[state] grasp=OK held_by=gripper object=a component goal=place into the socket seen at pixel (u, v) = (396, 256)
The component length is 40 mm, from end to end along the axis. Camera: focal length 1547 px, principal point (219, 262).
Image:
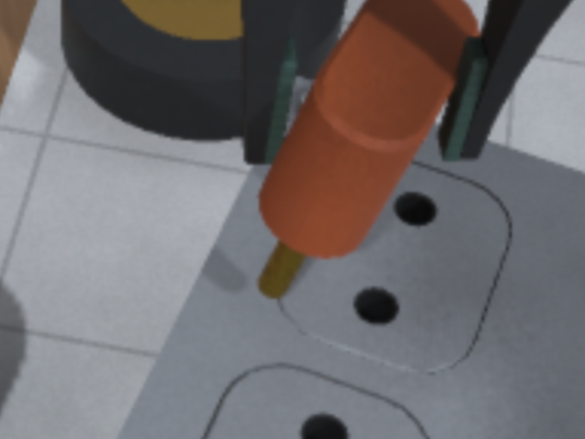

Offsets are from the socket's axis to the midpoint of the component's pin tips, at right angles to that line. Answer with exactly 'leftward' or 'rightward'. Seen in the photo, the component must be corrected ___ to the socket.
rightward
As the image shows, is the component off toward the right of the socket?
No
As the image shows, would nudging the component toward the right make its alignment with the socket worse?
No
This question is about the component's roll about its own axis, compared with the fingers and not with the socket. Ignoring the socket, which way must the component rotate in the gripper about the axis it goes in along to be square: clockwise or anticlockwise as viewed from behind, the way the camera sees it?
anticlockwise
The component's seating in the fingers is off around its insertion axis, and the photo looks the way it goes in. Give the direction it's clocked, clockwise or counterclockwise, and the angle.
clockwise, 30°
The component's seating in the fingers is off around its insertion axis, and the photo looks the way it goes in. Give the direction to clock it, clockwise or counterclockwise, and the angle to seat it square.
counterclockwise, 30°
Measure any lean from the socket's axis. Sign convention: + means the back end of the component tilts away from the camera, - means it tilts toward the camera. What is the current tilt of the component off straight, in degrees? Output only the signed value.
+4
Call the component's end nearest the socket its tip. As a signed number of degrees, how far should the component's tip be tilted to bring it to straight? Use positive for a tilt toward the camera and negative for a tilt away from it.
-4°
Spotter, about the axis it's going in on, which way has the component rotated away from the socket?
Clockwise
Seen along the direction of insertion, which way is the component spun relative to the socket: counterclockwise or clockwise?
It's spun clockwise.
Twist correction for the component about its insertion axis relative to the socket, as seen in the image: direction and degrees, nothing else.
counterclockwise 4°
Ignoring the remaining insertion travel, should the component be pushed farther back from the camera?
Yes.
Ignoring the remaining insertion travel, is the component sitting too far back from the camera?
No.
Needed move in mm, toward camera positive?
-4.7 mm
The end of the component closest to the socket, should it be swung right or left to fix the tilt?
It should be swung right.
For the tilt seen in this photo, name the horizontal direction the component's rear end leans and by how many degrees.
Right, 12°
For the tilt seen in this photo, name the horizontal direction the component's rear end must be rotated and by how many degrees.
Left, 12°
